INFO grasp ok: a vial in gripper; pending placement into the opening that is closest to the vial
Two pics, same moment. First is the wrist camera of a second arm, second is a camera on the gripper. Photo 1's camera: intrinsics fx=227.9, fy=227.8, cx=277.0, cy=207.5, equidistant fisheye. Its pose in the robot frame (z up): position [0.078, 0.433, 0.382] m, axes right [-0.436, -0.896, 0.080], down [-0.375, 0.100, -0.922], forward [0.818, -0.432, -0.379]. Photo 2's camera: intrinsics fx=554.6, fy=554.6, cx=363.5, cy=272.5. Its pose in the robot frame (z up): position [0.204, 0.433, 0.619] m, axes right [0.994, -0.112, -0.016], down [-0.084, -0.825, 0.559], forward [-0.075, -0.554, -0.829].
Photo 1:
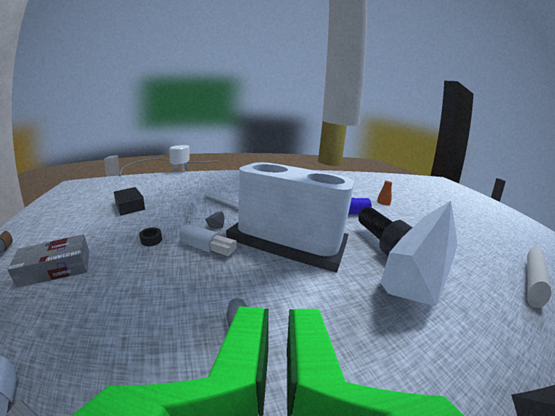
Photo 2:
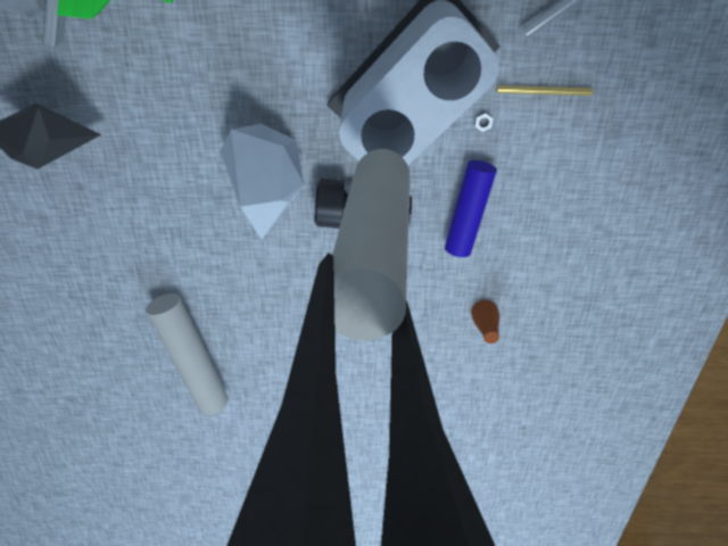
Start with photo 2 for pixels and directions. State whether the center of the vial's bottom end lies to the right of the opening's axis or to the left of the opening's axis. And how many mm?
left, 3.4 mm
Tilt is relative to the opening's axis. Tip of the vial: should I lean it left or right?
Left.
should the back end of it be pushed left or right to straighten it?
right
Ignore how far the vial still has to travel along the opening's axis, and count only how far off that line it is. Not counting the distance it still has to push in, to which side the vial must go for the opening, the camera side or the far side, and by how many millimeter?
To the camera side, 3.5 mm.
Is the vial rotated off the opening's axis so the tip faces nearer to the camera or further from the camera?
further
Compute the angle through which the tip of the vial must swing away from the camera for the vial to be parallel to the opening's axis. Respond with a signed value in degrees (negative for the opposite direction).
-3.5
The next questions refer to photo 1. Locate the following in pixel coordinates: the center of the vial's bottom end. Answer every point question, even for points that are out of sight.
(340, 123)
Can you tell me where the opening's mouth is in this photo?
(326, 178)
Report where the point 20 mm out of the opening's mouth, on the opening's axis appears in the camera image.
(329, 150)
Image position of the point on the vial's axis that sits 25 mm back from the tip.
(343, 87)
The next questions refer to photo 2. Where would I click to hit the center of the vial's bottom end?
(382, 175)
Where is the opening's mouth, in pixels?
(387, 136)
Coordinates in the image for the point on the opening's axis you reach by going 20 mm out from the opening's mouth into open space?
(388, 150)
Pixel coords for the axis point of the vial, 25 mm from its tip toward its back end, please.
(379, 196)
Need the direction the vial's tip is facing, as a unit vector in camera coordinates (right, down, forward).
[0.08, -0.51, 0.86]
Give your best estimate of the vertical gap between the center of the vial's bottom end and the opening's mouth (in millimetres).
40.0 mm
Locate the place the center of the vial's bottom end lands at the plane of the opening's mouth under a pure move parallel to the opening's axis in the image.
(381, 143)
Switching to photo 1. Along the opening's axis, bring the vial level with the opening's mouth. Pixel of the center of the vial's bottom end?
(332, 179)
